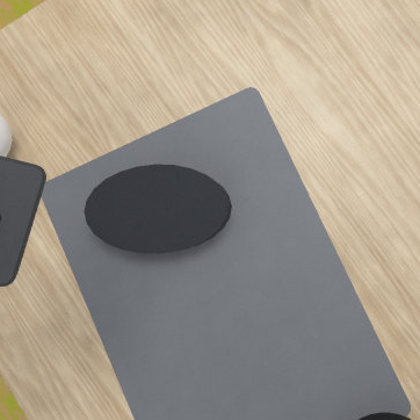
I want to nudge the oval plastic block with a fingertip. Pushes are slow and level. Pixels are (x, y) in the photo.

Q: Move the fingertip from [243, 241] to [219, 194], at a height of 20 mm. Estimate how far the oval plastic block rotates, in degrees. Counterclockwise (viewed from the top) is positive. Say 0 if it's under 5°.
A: 19
